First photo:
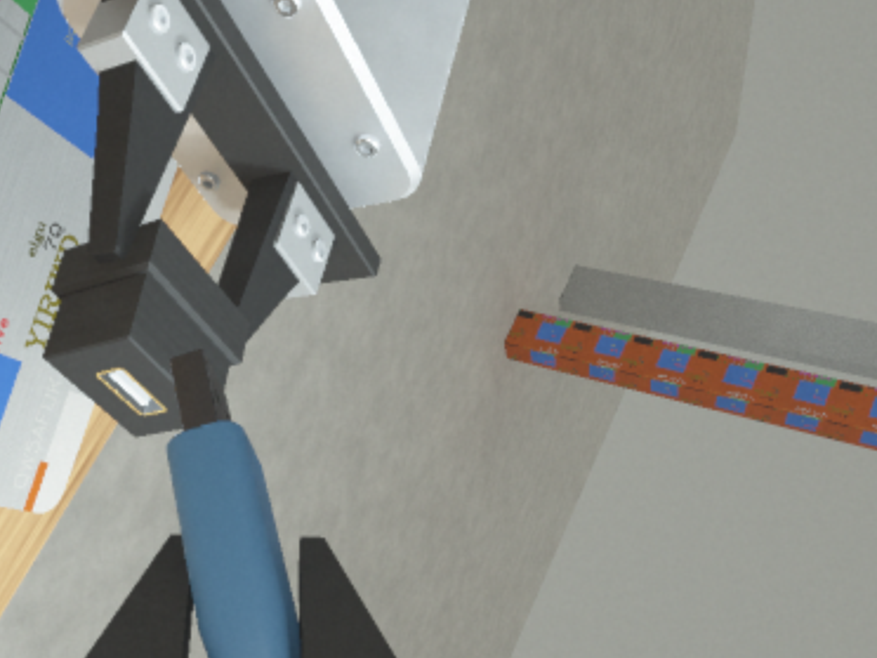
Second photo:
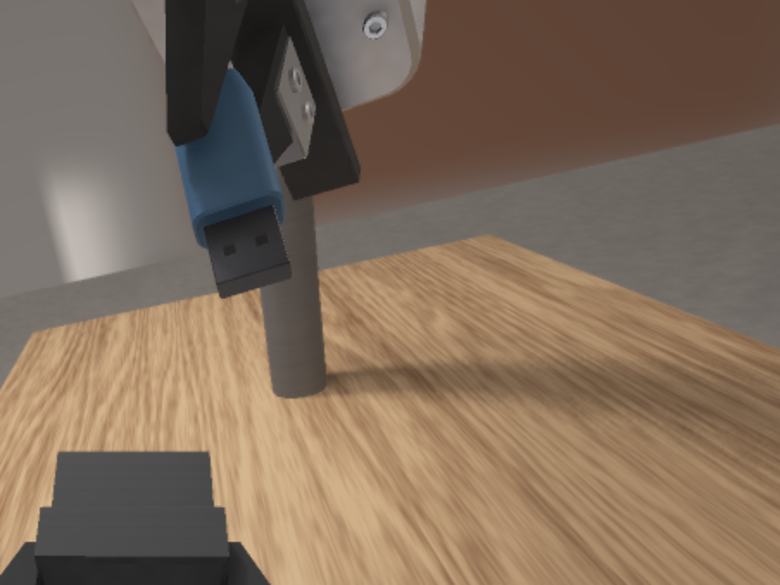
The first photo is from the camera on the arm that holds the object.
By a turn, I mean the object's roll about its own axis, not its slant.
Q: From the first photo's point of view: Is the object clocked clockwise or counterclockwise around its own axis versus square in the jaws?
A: Counterclockwise

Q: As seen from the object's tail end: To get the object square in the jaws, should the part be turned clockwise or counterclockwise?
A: Clockwise

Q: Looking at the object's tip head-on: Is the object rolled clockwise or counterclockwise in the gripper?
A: Clockwise

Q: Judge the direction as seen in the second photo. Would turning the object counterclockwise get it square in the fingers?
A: Yes
